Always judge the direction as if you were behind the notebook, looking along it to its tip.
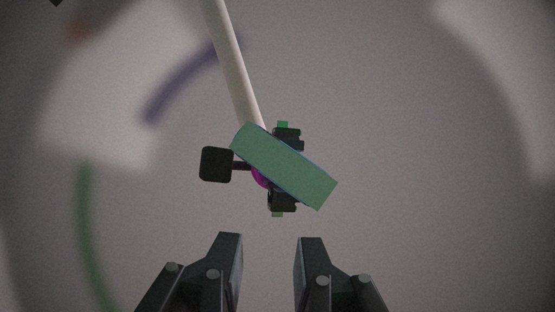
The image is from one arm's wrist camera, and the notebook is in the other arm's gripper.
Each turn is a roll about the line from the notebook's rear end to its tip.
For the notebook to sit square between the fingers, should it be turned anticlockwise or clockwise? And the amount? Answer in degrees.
Clockwise, 32°
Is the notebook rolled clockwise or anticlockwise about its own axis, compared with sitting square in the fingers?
Anticlockwise
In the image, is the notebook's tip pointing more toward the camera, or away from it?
Toward
